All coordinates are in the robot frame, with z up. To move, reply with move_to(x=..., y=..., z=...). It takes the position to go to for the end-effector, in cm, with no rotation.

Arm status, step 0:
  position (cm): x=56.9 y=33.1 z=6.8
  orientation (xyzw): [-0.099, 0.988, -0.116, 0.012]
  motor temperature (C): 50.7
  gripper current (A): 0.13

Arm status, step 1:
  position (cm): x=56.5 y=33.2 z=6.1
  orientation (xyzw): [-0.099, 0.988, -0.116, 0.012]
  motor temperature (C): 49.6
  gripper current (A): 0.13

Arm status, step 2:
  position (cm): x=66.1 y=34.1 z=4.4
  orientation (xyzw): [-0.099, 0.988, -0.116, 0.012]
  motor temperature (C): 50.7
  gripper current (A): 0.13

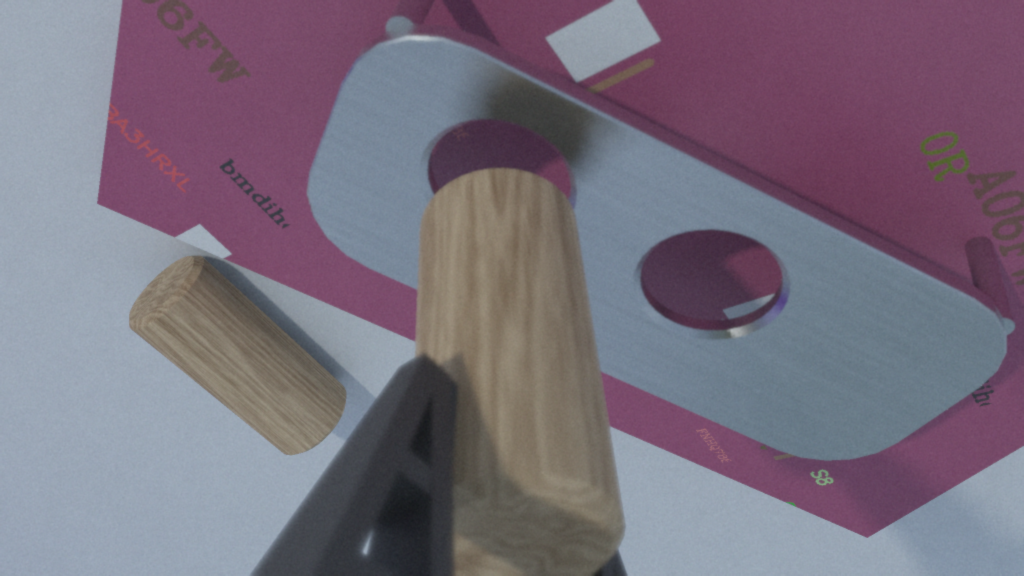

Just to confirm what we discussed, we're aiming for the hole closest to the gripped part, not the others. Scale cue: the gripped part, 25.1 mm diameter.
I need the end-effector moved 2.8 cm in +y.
move_to(x=66.1, y=36.9, z=4.4)

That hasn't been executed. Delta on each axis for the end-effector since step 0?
x=9.2 y=1.0 z=-2.4

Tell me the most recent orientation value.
[-0.099, 0.988, -0.116, 0.012]
